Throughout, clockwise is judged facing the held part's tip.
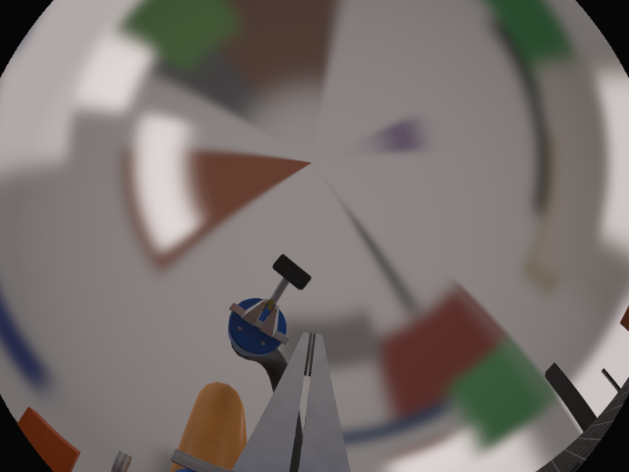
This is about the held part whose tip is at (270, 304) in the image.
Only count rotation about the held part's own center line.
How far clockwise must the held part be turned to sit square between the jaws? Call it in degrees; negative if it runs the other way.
18
